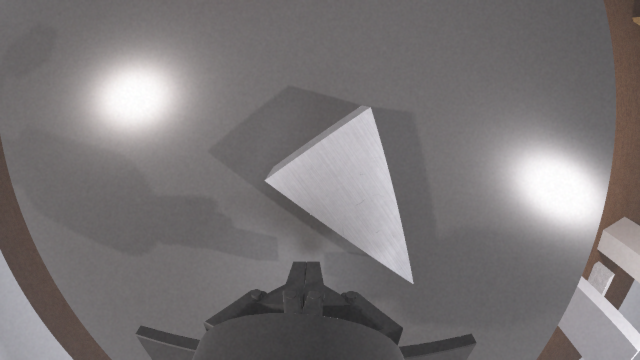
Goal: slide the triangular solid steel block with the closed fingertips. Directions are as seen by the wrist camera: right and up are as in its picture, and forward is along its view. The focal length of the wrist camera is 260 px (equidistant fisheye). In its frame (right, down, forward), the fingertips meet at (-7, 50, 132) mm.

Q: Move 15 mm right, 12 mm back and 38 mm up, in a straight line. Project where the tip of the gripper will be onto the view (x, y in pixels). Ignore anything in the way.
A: (336, 205)

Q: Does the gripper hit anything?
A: Yes
